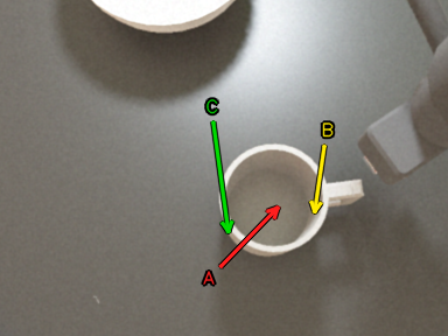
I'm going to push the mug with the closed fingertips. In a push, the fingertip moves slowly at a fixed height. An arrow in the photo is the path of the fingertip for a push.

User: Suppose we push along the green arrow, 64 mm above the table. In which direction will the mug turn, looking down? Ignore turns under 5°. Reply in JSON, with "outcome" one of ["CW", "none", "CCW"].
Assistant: {"outcome": "CCW"}
